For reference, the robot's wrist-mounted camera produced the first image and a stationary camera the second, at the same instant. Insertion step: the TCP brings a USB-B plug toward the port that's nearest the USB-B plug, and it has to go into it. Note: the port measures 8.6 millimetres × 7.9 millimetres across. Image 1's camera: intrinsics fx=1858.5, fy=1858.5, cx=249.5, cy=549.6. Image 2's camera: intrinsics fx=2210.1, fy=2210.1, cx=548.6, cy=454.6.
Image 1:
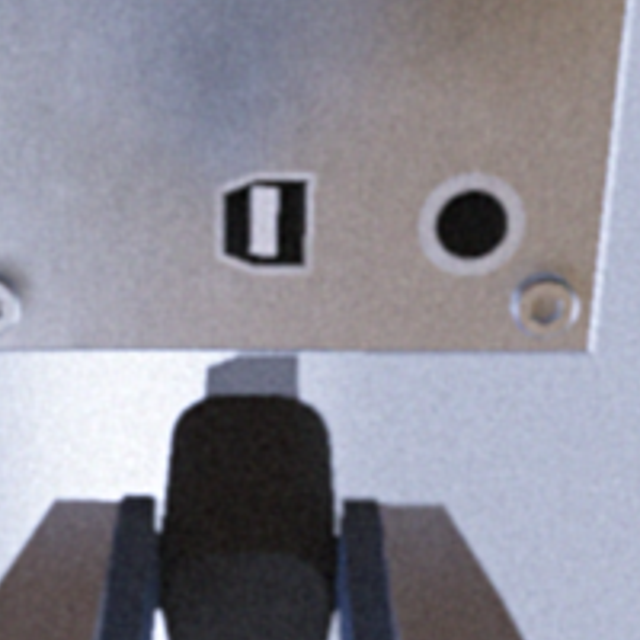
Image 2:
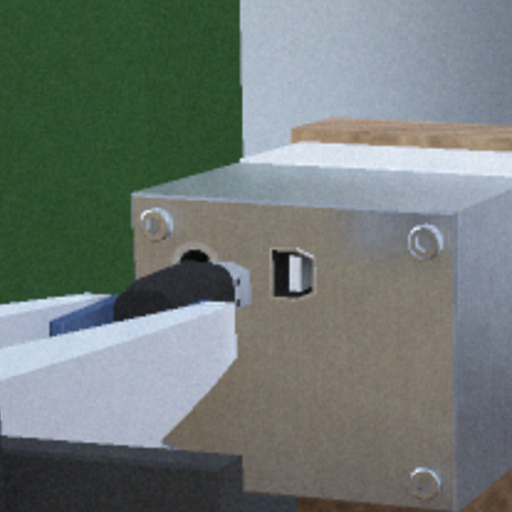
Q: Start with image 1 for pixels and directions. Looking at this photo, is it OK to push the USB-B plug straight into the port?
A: No. Tilt the USB-B plug's tail end 2° right, pivoting on its tip. Move the USB-B plug 2 mm right and 3 mm toward the camera. Then push it straight in.
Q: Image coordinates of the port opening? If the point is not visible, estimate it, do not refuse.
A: (264, 223)
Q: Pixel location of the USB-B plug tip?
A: (250, 398)
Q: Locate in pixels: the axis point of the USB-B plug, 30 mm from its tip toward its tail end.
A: (247, 590)
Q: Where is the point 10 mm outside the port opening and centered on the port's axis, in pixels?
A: (268, 261)
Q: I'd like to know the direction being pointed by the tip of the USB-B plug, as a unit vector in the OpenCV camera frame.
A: [0.01, -0.49, 0.87]
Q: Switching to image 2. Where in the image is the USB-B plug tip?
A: (230, 285)
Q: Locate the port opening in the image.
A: (292, 274)
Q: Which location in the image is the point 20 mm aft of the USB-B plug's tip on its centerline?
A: (182, 306)
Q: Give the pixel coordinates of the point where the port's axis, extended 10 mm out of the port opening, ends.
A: (270, 283)
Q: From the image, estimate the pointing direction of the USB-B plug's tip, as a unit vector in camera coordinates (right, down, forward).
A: [0.25, -0.24, 0.94]
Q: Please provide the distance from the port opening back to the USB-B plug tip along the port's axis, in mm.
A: 31 mm
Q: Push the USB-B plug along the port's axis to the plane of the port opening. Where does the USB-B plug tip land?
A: (303, 256)
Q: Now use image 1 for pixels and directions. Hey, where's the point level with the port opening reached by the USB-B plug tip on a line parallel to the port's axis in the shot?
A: (241, 259)
